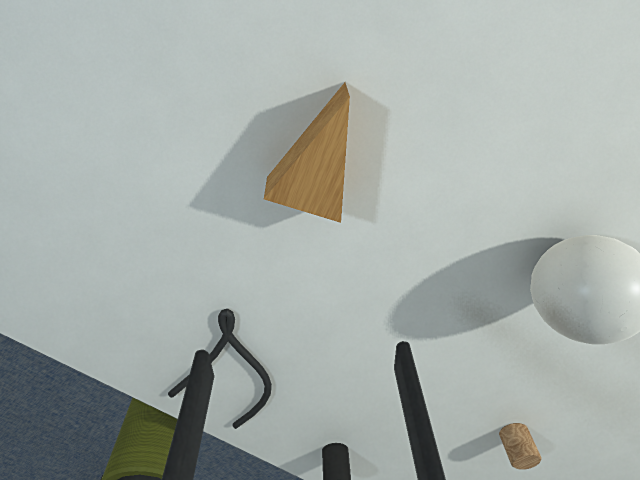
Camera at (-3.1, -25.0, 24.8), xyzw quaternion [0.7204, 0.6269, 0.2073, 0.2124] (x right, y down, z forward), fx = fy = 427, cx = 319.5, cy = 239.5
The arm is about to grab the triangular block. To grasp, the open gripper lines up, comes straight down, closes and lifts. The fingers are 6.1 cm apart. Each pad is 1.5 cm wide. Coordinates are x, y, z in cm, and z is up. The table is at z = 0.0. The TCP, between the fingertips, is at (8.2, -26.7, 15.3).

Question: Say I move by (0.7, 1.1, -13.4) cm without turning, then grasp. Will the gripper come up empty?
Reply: Yes.
